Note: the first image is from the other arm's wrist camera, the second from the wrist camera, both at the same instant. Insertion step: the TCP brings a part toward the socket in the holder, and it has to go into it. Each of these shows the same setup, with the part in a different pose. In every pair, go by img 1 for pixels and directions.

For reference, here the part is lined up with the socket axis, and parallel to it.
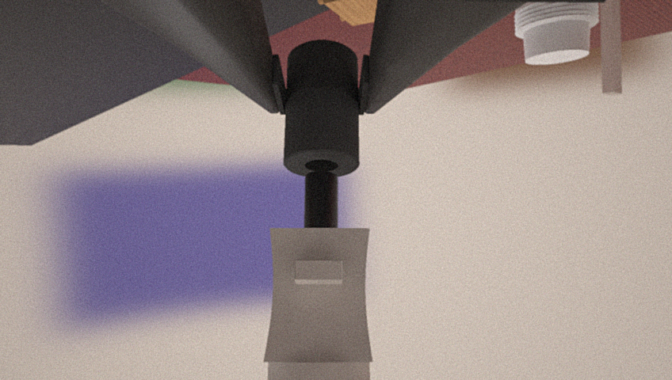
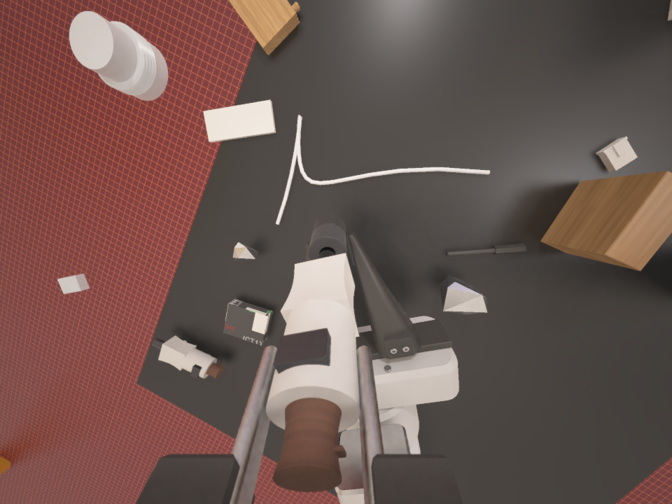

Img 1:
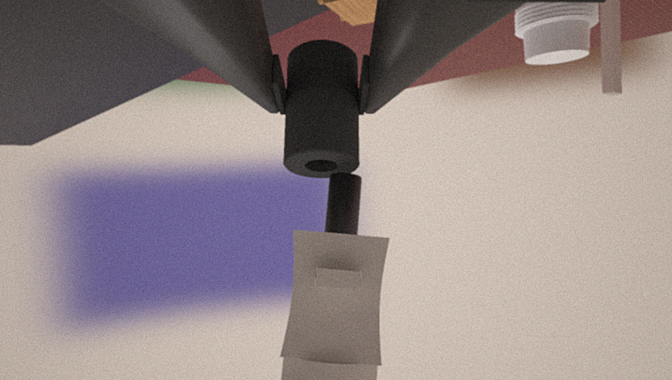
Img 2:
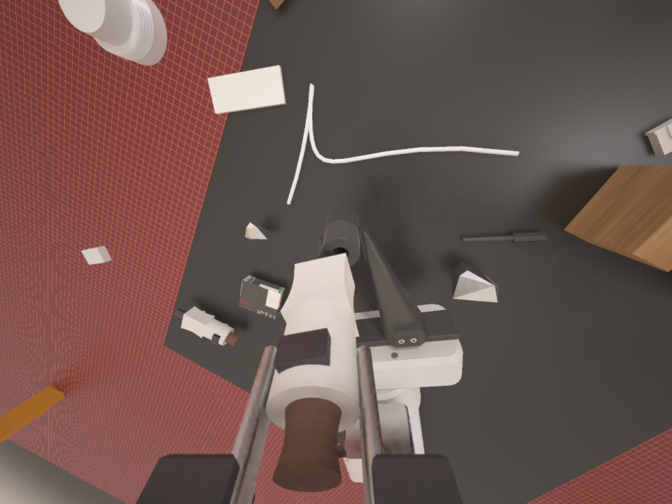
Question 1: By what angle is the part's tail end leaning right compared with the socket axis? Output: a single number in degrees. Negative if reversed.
-5
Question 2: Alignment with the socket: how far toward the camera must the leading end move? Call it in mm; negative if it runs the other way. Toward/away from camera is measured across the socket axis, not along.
1
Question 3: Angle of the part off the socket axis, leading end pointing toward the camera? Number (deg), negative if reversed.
8
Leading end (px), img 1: (345,176)

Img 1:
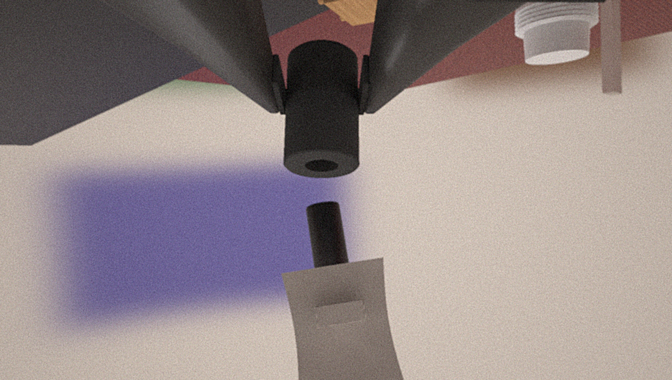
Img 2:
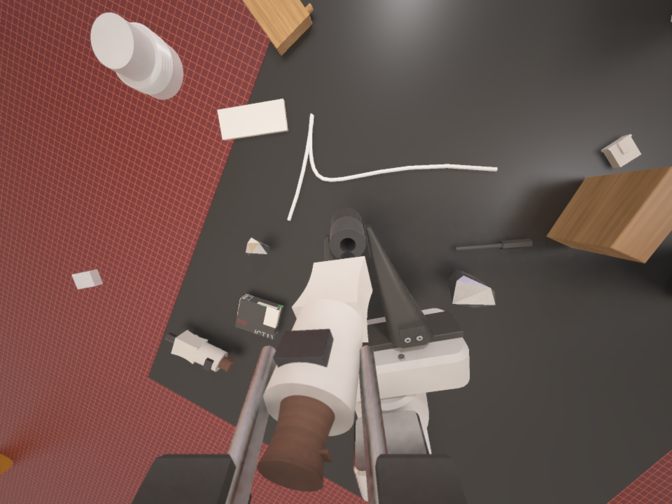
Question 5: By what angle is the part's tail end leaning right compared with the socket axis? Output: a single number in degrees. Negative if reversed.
9
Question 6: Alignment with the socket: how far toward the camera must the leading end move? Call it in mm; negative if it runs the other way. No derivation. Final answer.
-2
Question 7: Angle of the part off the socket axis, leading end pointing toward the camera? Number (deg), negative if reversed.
3
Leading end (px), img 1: (322,205)
